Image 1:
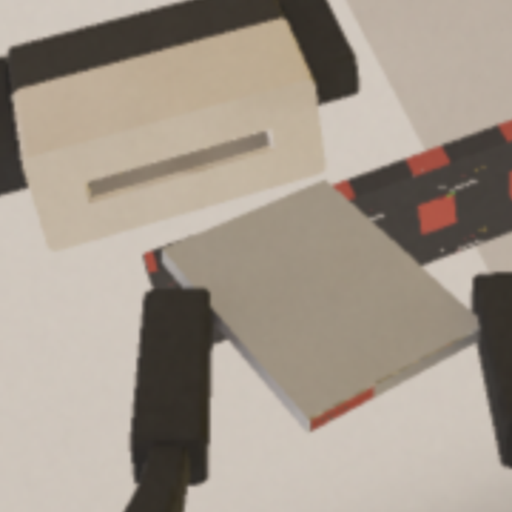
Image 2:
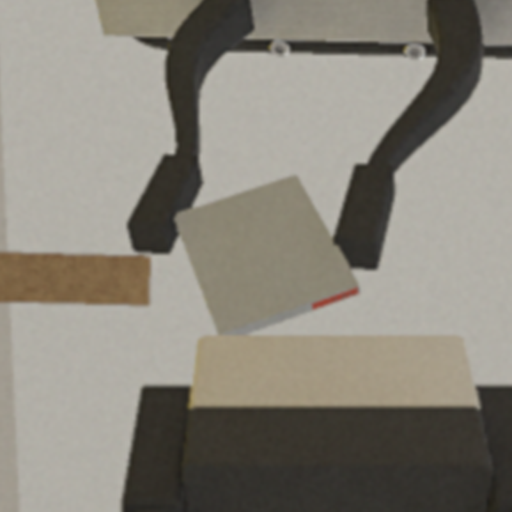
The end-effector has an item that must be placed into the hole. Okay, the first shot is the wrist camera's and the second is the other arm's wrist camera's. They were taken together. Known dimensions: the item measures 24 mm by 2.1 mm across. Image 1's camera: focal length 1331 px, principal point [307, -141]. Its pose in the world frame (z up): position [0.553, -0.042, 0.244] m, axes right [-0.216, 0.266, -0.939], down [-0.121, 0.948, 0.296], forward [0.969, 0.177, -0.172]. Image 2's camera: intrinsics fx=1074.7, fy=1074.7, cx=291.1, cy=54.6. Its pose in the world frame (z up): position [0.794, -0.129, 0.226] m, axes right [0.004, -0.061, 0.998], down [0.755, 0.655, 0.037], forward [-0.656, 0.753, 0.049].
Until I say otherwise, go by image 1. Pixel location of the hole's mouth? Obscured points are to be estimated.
[180, 166]
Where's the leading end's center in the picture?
[245, 218]
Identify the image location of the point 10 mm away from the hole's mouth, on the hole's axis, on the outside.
[196, 219]
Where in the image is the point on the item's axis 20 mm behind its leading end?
[336, 312]
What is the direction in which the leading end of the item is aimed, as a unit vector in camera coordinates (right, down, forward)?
[-0.56, -0.33, 0.76]
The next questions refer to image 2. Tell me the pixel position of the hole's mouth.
[330, 381]
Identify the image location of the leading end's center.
[291, 314]
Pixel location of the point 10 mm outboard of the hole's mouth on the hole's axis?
[328, 336]
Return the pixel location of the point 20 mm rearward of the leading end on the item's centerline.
[255, 237]
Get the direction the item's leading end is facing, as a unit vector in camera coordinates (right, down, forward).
[0.32, 0.48, -0.82]
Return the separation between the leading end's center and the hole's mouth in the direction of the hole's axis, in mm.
14 mm
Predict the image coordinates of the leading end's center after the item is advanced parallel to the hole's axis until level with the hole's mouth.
[291, 374]
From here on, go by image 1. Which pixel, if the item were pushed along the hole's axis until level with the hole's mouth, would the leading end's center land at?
[221, 146]
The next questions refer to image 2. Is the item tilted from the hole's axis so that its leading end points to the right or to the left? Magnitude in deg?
right, 18.5 degrees
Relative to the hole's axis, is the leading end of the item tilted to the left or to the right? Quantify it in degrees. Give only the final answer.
right, 18.5 degrees
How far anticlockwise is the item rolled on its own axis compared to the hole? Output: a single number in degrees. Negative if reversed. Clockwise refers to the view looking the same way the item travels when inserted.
-9.1
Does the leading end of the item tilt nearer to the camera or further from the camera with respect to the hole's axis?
further
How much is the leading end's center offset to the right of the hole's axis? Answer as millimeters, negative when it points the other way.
-6
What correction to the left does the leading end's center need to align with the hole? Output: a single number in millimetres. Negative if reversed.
-6
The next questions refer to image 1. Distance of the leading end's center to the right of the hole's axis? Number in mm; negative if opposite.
6
